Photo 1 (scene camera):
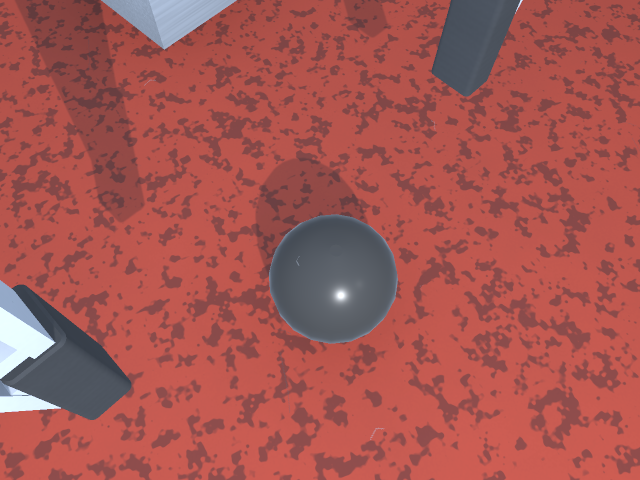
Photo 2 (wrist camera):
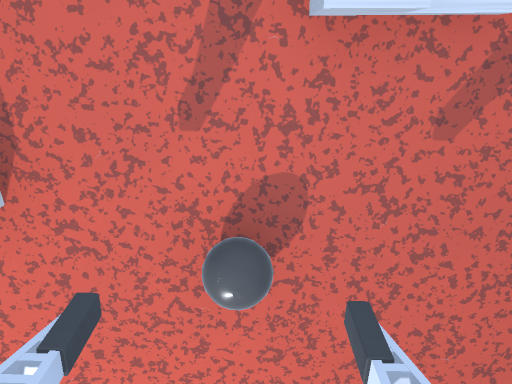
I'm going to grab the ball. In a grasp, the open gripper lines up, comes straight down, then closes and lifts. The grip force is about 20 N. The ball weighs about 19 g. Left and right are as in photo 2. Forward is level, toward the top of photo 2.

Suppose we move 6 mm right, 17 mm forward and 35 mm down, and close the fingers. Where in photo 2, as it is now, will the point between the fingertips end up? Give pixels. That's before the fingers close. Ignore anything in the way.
(240, 237)

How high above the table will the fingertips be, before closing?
25 mm

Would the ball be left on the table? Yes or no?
Yes

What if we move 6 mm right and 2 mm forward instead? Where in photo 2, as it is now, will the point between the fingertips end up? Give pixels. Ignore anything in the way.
(236, 304)

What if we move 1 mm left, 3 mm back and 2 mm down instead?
(221, 311)

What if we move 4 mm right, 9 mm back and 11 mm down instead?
(234, 308)

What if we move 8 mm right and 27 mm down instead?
(244, 275)
